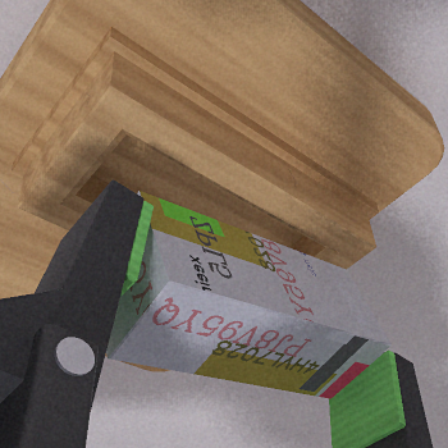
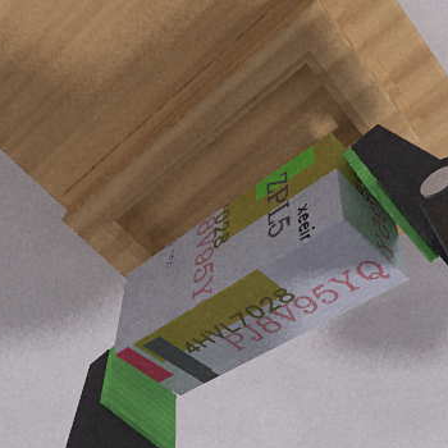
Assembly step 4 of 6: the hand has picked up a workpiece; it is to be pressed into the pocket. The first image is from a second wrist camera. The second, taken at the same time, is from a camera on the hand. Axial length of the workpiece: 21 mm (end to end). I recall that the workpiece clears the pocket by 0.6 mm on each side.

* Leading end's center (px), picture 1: (229, 266)
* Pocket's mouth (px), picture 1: (209, 229)
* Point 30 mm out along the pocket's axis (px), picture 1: (215, 348)
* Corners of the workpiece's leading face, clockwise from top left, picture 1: (139, 189), (346, 268), (295, 322), (86, 264)
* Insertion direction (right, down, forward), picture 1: [-0.09, -0.76, 0.64]
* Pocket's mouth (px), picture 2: (232, 184)
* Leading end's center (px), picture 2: (248, 236)
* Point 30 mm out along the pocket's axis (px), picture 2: (226, 260)
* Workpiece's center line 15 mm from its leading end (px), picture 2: (248, 294)
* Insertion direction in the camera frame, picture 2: [0.06, -0.55, 0.83]
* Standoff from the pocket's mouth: 14 mm
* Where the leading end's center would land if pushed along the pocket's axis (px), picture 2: (249, 203)
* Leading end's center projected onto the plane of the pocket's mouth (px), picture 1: (225, 214)
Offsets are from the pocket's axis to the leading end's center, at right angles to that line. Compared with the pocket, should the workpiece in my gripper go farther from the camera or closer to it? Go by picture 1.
It should go farther from the camera.
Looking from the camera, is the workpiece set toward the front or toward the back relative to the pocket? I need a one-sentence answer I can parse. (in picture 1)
It is set toward the front.
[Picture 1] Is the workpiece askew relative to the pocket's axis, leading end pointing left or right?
Left
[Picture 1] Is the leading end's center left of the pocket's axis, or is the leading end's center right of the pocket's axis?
Right
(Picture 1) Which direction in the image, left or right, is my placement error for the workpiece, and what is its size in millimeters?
Right, 4 mm
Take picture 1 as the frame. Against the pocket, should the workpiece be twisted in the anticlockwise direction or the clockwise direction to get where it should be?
clockwise
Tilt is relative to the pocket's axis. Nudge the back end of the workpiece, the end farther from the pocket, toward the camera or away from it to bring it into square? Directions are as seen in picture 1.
Away from it
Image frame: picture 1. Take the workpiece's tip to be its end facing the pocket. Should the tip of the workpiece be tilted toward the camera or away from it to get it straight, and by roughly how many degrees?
Toward the camera, 3°
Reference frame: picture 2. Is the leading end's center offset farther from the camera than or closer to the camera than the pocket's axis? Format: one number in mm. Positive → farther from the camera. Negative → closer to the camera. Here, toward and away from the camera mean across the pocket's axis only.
4
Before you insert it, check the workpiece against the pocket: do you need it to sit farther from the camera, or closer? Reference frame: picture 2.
Closer
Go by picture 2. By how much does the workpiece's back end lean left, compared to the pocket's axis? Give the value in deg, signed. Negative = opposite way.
-1
